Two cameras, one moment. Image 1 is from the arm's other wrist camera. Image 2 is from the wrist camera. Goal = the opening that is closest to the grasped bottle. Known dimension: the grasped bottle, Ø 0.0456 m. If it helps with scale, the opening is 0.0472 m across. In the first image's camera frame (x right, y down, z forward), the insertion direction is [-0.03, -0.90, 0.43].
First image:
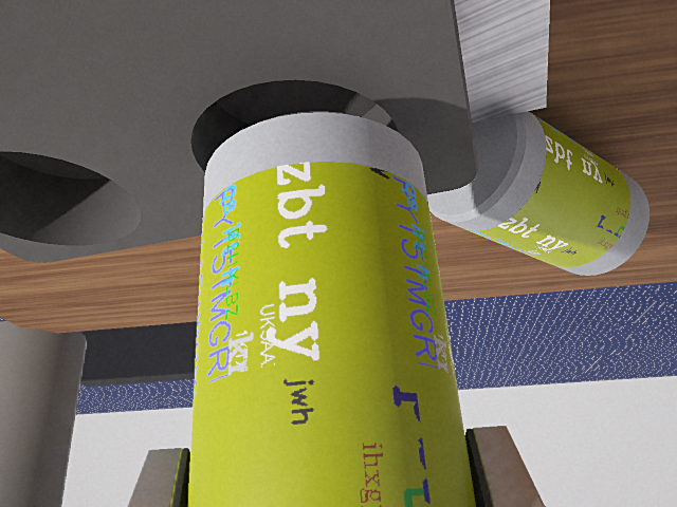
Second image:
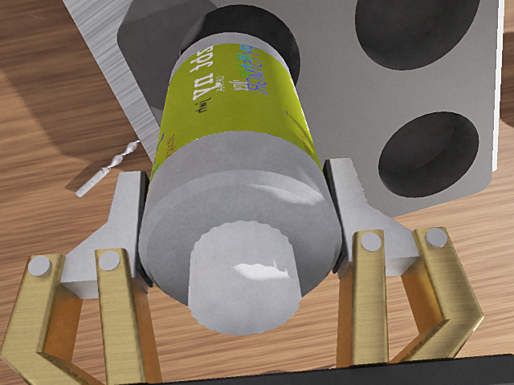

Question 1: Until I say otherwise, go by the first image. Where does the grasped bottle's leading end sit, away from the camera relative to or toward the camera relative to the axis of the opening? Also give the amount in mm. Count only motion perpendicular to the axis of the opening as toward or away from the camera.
Toward, 5.1 mm
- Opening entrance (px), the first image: (297, 152)
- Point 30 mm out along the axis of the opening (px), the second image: (246, 102)
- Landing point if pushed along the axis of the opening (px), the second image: (229, 81)
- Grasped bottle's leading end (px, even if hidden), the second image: (231, 92)
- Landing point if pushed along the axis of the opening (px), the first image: (314, 138)
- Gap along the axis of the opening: 9.9 mm
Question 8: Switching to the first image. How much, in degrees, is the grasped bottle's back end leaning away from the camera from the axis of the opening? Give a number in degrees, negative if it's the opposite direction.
-1
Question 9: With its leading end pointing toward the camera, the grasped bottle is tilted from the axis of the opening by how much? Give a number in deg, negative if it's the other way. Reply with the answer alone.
-1
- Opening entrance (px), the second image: (239, 69)
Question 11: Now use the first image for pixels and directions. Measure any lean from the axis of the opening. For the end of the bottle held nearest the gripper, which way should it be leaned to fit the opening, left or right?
left
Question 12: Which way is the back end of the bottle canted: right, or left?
It's canted right.
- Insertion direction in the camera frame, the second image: [-0.10, -0.60, 0.79]
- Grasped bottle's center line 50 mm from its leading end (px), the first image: (327, 414)
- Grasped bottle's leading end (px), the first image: (314, 176)
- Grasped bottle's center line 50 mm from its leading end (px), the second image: (236, 169)
